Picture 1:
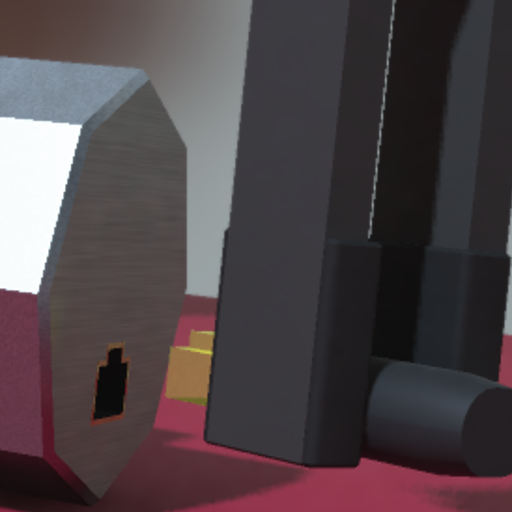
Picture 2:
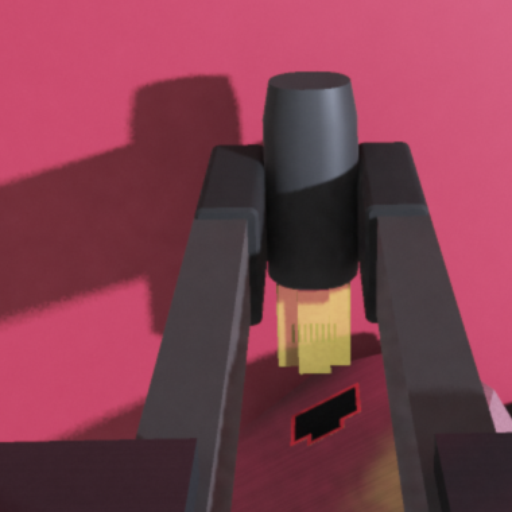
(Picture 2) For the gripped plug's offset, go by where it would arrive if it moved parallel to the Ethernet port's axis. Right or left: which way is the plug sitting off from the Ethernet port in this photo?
right
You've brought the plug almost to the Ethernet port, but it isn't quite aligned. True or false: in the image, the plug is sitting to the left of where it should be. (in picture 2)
False
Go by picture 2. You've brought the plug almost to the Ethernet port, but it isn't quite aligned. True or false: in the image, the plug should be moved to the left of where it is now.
True
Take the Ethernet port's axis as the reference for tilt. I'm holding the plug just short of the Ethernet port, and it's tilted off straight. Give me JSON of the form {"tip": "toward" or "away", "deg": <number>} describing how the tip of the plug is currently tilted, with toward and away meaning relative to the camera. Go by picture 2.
{"tip": "away", "deg": 10}
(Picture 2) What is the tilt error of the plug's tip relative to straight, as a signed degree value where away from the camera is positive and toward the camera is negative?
+10°
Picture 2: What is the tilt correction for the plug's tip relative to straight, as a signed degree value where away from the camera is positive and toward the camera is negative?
-10°
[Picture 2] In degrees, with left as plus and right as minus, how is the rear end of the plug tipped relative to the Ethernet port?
-27°
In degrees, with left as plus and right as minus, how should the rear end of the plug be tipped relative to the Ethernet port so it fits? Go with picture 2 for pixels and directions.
+27°
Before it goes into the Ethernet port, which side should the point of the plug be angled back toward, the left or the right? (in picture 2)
It should be angled back toward the right.
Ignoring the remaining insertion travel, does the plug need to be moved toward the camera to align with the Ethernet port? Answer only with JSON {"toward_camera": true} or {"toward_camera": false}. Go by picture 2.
{"toward_camera": false}
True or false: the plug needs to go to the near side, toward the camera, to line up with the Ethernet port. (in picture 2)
False
